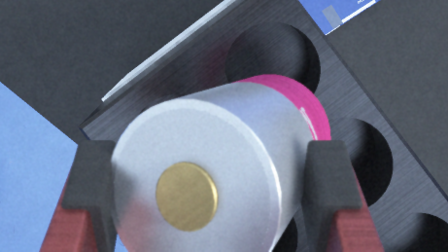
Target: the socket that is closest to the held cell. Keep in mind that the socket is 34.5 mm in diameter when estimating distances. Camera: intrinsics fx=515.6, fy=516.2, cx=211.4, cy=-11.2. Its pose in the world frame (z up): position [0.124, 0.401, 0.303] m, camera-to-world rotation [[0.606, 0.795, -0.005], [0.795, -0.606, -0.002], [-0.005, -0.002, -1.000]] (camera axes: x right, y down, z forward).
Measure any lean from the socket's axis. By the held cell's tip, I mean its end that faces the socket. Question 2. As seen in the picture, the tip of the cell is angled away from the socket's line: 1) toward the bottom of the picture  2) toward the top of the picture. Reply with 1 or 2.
1
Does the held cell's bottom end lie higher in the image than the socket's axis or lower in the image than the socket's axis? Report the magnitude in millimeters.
Lower, 12 mm
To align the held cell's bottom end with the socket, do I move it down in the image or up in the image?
Up
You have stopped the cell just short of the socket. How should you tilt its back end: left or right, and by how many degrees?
Right, 20°
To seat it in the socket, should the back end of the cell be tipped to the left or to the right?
right
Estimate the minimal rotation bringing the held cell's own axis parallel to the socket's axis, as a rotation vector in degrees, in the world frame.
[-13, 16, 0]
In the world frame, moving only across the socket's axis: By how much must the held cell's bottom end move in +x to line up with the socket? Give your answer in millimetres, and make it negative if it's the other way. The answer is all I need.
-7
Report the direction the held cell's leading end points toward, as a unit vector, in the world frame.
[0.27, 0.23, -0.93]
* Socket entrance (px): (272, 69)
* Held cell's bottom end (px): (272, 132)
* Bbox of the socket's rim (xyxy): [224, 21, 320, 117]
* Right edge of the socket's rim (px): (320, 69)
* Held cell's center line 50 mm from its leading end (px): (210, 178)
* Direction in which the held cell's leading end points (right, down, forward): [0.35, 0.08, 0.93]
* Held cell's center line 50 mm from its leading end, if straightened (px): (302, 205)
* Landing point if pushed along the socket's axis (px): (260, 103)
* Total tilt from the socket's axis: 21 degrees
